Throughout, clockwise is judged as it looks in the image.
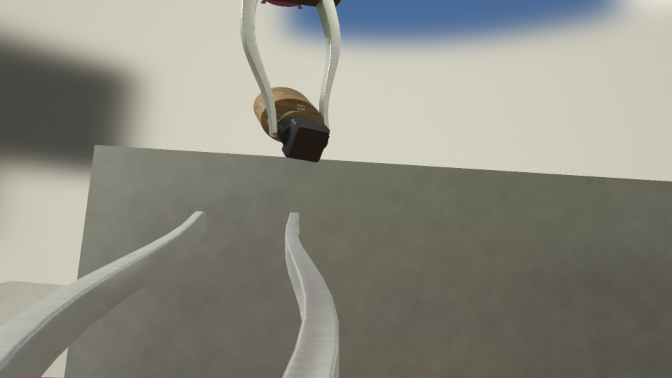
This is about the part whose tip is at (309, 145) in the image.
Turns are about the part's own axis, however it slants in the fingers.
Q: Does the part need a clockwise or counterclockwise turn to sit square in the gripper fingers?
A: counterclockwise
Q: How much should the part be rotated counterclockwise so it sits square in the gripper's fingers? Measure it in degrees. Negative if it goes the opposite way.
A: 12
